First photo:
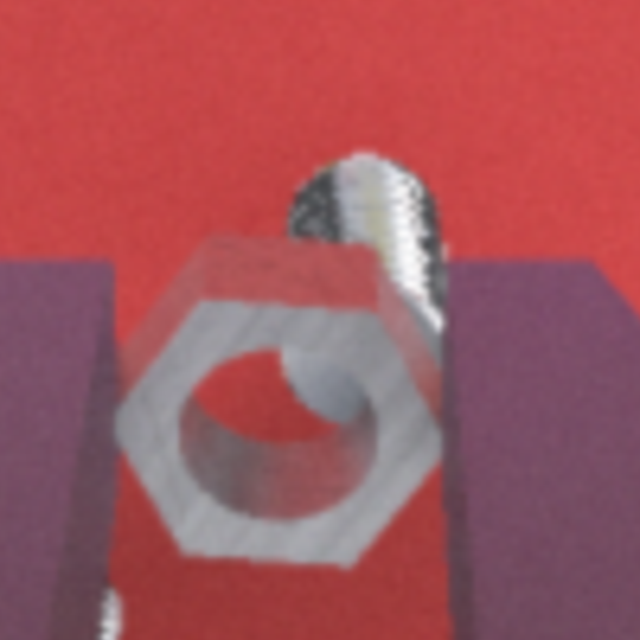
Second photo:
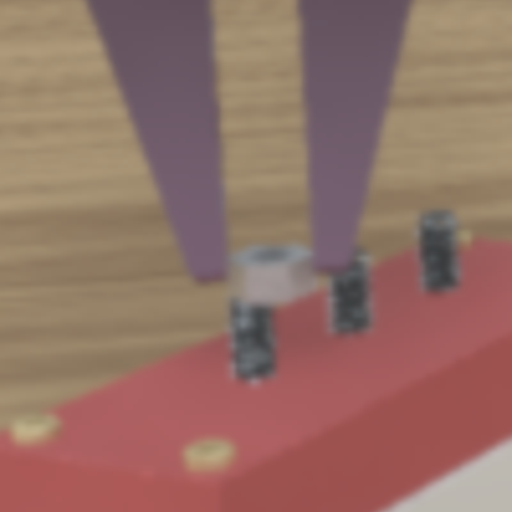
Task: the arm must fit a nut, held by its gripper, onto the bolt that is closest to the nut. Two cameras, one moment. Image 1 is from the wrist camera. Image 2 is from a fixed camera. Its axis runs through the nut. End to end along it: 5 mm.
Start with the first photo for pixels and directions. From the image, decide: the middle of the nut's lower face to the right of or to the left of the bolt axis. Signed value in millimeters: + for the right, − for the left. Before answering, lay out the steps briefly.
Leading end at (281, 361), bolt at (367, 359)
Gap along the axis ≈ 0.1 mm
Pushed straight on, it lands at (281, 358)
Its miss has a component of 85.9 px to the left
Scale that way ≈ 29.34 px/mm
Offset = 85.9 / 29.34 = 2.9 mm
=> -2.9
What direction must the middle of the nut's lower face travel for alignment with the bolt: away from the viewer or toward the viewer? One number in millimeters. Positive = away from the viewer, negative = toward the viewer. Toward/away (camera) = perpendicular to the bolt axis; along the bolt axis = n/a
0.0
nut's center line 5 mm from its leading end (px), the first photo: (278, 434)
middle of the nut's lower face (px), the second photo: (273, 293)
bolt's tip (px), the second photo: (249, 296)
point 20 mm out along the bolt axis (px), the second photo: (240, 145)
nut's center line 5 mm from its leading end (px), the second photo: (270, 256)
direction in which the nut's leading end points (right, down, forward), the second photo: [0.02, 0.98, 0.18]
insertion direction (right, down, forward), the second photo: [0.02, 0.98, 0.18]
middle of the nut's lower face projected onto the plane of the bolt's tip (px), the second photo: (273, 294)
